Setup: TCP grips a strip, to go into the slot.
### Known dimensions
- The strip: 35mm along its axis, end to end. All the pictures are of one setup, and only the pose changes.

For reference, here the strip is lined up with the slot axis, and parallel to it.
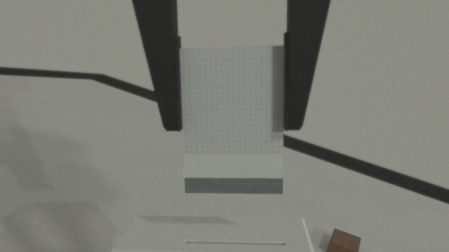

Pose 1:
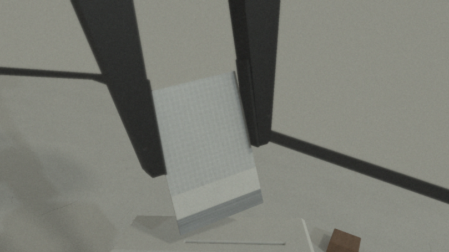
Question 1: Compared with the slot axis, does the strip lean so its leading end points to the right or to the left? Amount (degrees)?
11.4° right

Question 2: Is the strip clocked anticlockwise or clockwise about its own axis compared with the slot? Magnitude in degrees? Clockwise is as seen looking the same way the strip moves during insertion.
31.6° anticlockwise

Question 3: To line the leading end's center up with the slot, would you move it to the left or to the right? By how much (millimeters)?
2.5 mm right

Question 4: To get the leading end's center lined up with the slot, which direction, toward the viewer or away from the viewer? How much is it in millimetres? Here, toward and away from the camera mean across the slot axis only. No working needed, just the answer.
1.4 mm toward
